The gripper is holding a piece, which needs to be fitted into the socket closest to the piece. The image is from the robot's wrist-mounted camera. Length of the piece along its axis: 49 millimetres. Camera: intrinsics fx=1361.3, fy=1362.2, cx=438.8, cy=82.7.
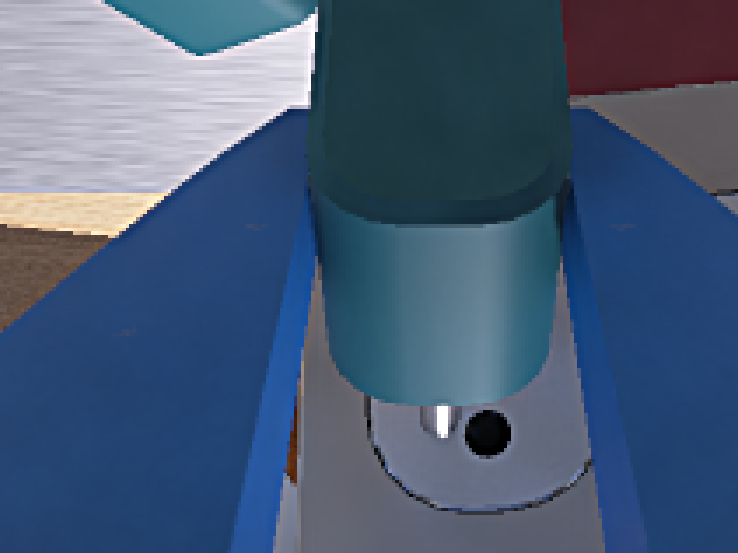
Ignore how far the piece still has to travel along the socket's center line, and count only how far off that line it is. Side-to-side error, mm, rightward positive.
-3 mm
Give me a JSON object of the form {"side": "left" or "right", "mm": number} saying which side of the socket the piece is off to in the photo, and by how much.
{"side": "left", "mm": 3}
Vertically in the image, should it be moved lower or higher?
Higher
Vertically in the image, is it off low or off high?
Low
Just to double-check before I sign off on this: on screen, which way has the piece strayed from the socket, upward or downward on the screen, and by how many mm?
Downward, 2 mm
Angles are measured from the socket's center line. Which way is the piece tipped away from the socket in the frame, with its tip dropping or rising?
dropping
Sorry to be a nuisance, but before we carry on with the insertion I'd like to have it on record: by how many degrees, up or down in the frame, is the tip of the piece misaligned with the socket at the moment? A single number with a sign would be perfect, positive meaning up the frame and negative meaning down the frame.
-16°
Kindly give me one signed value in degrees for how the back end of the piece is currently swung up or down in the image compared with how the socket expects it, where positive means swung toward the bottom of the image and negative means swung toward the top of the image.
-16°
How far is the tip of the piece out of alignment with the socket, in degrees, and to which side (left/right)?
10 degrees, left
